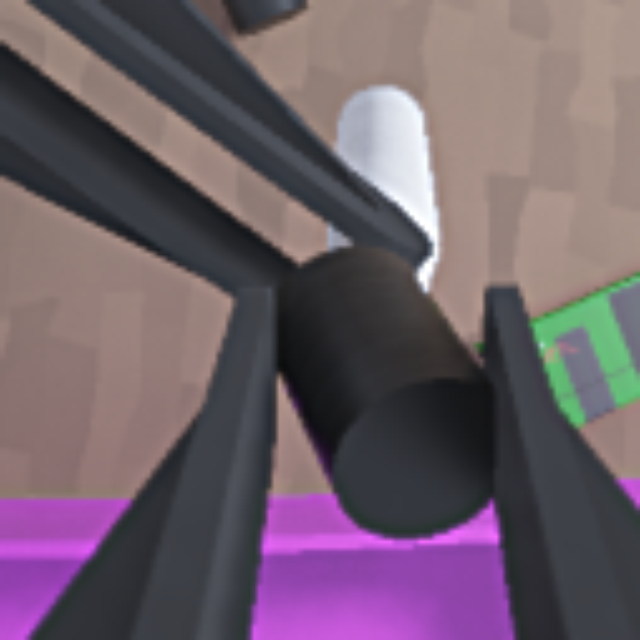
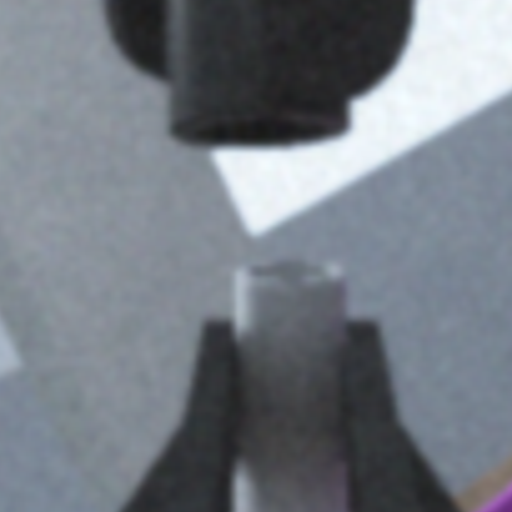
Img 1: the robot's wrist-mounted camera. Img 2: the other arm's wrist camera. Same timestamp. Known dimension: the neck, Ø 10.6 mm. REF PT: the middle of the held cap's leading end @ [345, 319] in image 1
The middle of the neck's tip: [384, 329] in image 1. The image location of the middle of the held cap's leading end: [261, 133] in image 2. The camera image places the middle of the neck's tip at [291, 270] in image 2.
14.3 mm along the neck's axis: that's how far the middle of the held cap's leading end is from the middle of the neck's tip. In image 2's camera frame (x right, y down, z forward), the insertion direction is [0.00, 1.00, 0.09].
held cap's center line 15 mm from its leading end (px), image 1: [389, 396]
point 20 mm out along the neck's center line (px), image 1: [385, 399]
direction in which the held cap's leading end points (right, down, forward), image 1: [-0.29, -0.33, 0.90]
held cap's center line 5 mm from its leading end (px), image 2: [259, 80]
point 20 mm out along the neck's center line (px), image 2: [291, 64]
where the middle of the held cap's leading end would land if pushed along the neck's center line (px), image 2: [261, 286]
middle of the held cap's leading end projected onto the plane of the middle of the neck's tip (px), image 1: [348, 275]
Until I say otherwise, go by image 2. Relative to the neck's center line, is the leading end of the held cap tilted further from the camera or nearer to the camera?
nearer
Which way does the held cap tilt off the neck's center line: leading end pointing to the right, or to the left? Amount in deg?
right, 2 degrees
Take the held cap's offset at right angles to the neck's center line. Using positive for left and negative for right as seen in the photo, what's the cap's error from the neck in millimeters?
+2.8 mm
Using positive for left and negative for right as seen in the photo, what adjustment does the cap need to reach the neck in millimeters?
-2.8 mm
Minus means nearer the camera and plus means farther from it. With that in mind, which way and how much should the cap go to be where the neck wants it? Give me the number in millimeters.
+6.9 mm
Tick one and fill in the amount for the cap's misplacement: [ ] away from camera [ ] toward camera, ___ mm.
Toward camera, 6.9 mm
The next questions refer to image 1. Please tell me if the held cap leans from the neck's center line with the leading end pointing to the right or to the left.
left
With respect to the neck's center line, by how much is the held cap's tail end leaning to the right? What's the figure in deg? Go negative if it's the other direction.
+17
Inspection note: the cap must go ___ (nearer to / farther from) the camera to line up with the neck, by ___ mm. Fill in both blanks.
Farther from, 6.2 mm
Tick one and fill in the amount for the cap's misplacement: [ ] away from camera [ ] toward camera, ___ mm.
Toward camera, 6.2 mm
